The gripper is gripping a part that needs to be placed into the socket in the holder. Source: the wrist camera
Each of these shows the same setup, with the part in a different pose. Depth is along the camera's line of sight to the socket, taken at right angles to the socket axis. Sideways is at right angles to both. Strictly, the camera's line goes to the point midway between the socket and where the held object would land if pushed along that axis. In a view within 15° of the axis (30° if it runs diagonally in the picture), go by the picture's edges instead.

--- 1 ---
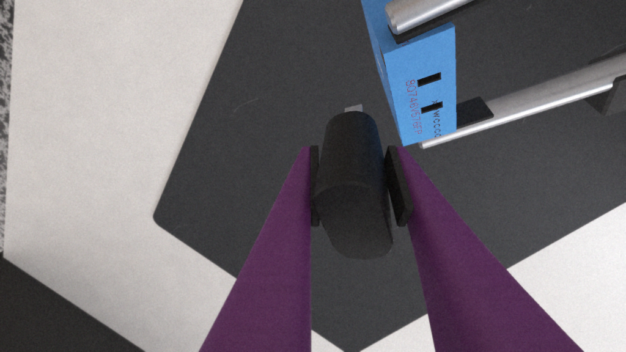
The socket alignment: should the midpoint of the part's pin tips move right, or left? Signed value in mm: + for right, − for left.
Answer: 27.4
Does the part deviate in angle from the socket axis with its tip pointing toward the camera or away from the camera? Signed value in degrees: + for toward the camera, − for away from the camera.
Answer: -11
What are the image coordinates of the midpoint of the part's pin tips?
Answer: (357,121)

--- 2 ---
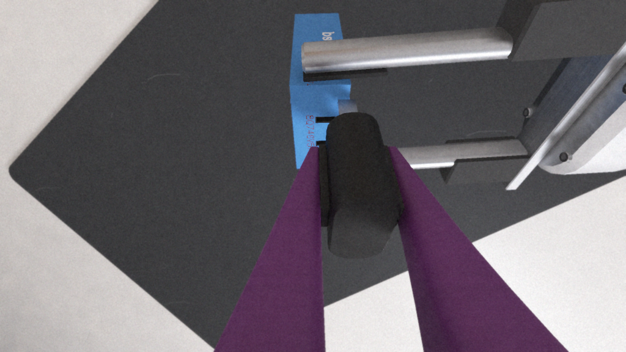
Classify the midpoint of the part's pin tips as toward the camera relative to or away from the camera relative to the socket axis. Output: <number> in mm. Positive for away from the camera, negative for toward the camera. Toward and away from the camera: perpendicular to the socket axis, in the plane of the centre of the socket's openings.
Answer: -8.6
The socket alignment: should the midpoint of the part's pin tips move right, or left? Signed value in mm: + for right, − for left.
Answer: -8.2
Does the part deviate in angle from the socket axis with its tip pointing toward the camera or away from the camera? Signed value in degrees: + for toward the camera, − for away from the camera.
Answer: -2
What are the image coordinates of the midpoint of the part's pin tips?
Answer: (344,114)

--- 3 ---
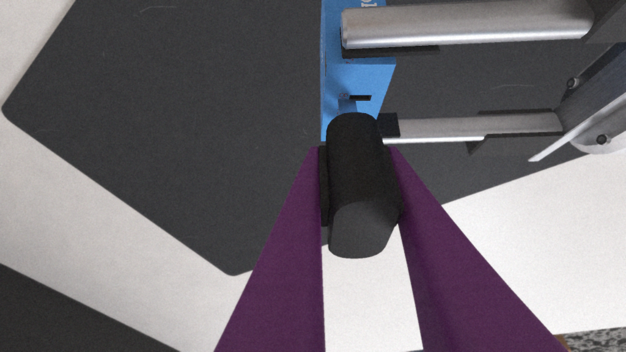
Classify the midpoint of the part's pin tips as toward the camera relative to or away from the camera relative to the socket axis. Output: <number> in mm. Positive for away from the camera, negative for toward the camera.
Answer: 0.0
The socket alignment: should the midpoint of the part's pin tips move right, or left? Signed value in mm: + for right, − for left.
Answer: 5.0
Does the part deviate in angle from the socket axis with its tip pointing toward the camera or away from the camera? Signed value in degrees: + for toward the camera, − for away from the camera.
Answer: -16
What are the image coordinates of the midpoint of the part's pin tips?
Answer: (344,114)

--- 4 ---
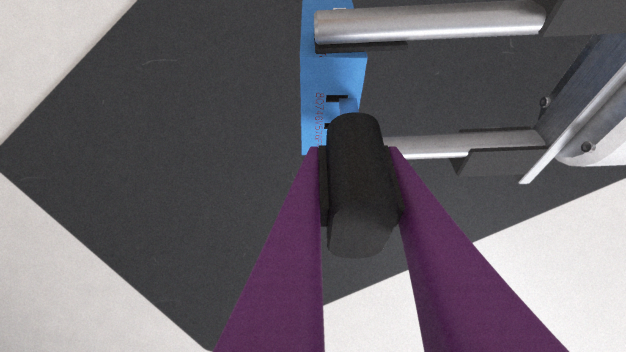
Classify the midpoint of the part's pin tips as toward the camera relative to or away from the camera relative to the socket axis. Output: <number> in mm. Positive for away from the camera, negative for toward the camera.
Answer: 1.0
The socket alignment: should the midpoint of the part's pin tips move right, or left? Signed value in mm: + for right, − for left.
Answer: -3.9
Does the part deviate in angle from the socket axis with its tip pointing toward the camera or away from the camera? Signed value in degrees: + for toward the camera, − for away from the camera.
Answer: 0
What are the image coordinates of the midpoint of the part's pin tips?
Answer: (345,113)

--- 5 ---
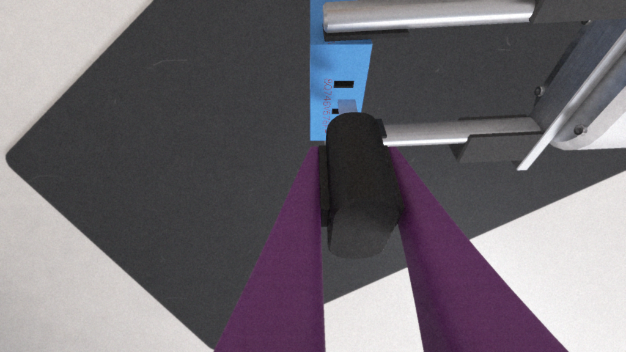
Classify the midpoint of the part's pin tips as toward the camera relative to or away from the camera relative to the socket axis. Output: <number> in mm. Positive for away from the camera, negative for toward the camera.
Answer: 0.0
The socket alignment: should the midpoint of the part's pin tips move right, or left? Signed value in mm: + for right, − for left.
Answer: 0.0
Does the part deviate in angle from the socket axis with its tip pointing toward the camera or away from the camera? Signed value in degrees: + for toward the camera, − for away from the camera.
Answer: 0
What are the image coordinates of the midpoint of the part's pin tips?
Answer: (344,114)

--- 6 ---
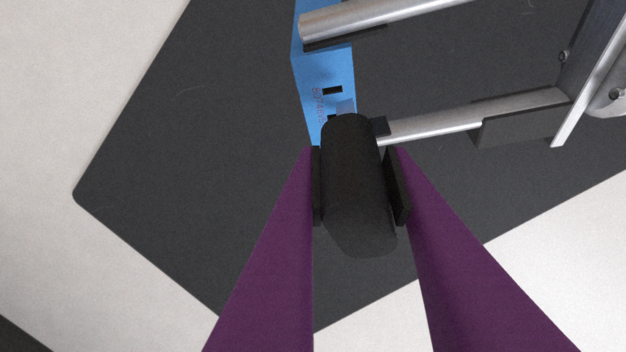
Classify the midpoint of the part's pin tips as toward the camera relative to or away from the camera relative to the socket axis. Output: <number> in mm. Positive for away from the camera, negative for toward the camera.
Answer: -0.1
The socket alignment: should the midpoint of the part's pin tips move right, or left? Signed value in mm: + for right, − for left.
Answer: -5.1
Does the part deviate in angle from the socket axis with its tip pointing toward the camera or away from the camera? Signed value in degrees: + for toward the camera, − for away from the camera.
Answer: 0
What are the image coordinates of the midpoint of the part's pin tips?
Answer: (349,114)

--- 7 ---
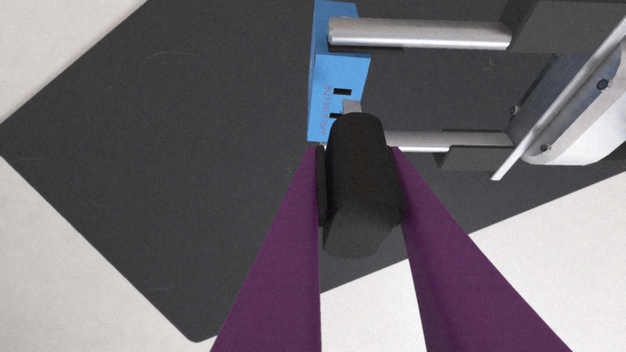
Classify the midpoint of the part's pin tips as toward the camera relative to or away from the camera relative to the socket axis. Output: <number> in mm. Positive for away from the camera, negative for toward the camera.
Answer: -7.3
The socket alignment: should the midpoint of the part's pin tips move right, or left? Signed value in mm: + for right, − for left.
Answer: -2.2
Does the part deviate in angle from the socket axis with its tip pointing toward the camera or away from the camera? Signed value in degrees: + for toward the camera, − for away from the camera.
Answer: 0
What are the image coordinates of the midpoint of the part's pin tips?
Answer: (346,115)

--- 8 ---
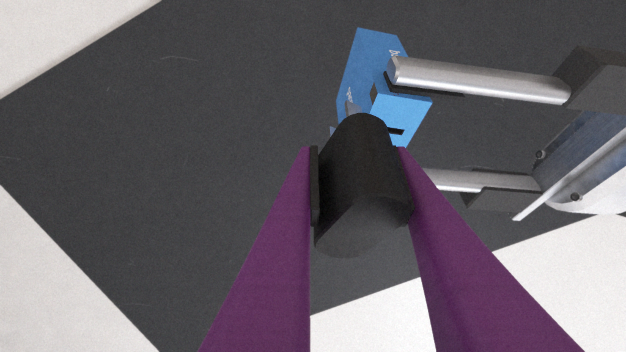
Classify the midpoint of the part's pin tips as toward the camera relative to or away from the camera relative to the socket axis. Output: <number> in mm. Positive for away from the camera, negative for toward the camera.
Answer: -20.0
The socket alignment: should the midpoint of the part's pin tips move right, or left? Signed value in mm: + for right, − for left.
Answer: 15.0
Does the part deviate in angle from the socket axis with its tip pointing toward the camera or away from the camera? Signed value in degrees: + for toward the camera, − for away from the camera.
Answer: -2
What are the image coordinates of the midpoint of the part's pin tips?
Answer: (343,117)
